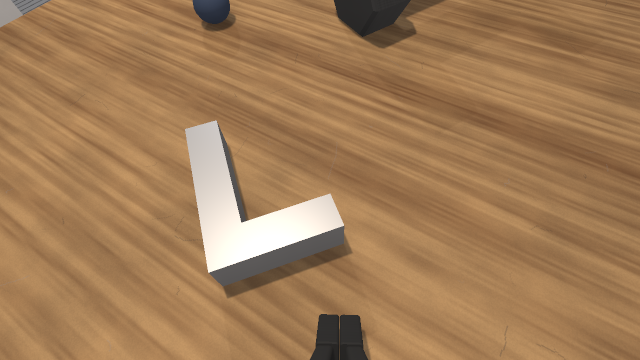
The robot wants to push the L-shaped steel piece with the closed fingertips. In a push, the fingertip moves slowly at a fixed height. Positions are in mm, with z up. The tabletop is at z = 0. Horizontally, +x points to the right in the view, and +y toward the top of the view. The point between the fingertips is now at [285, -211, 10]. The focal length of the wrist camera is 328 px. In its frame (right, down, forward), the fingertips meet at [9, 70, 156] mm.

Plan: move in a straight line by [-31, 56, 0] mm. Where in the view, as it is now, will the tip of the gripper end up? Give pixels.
[282, 222]

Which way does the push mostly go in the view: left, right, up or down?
up

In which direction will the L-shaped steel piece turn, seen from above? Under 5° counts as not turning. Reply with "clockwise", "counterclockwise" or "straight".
counterclockwise

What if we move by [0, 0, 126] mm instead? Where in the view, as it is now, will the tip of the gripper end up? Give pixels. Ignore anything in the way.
[339, 182]

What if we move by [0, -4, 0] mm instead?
[339, 336]

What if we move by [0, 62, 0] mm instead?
[335, 211]

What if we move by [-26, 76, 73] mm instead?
[272, 101]
